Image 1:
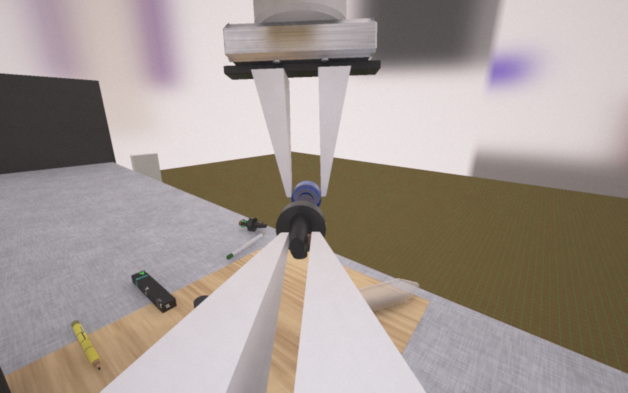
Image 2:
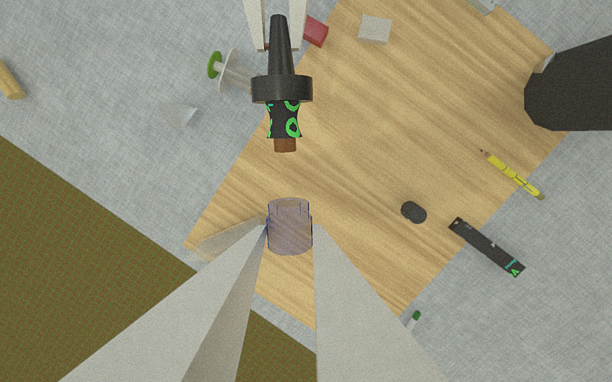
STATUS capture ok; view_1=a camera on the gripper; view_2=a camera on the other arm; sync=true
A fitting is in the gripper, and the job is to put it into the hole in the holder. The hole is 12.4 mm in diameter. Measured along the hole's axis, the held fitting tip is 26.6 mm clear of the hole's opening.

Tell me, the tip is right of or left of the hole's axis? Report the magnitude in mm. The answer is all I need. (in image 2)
0.3 mm left
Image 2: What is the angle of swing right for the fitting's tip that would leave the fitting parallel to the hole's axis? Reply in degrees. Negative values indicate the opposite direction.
-0.2
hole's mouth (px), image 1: (305, 201)
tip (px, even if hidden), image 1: (304, 212)
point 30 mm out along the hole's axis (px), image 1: (303, 213)
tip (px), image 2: (285, 151)
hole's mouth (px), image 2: (288, 202)
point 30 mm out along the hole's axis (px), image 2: (285, 144)
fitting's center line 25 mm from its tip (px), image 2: (282, 97)
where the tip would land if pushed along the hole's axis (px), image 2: (287, 203)
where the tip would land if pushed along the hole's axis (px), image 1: (306, 201)
